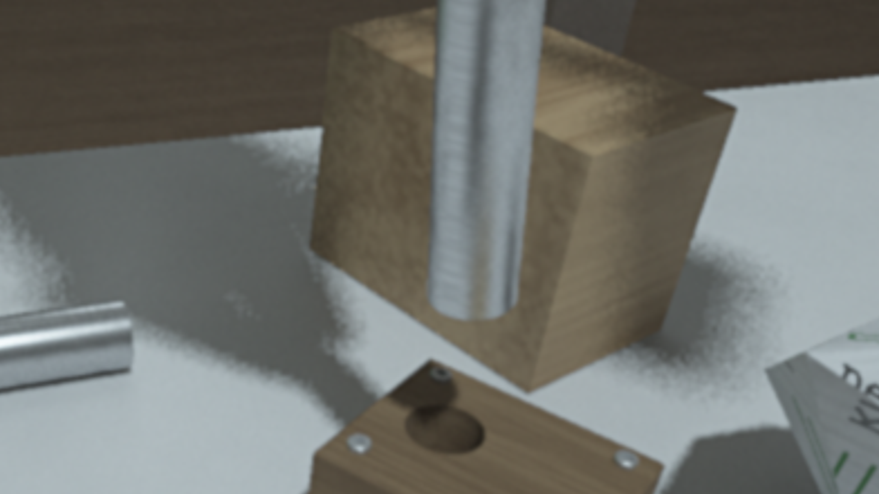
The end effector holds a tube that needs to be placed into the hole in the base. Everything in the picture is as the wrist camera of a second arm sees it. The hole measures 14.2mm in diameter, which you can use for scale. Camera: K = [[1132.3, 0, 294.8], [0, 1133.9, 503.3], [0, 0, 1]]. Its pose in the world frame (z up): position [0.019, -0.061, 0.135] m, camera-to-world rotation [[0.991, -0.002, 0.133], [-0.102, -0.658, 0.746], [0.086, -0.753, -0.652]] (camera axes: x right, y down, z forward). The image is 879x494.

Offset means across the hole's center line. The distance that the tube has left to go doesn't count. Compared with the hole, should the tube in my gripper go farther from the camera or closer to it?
It should go farther from the camera.
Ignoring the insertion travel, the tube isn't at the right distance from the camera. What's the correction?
Move it farther from the camera.
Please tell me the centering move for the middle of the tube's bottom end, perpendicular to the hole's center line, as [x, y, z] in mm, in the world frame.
[0.7, 1.0, 0.0]
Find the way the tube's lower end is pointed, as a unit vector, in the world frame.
[0.15, 0.04, -0.99]
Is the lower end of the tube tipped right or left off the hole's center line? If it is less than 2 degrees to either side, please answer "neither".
Right
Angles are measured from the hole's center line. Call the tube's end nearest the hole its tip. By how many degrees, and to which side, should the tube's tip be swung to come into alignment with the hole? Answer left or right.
7 degrees, left
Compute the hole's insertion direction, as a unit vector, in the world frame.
[0.00, 0.00, -1.00]
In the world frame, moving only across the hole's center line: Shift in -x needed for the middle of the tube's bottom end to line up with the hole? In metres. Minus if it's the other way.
-0.0007
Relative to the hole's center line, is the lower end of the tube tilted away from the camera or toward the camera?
Away
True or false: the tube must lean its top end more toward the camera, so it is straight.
False
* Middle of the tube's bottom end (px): (472, 294)
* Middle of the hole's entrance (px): (445, 429)
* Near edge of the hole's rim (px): (439, 453)
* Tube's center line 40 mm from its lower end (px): (488, 37)
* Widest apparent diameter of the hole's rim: 83 px
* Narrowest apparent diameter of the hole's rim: 48 px
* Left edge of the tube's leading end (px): (427, 290)
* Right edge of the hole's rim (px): (485, 437)
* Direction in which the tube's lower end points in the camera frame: [0.06, 0.72, 0.69]
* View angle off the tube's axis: 57 degrees
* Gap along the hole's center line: 0.0272 m
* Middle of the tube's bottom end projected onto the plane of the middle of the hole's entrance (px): (442, 432)
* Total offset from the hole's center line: 0.0012 m
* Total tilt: 9 degrees
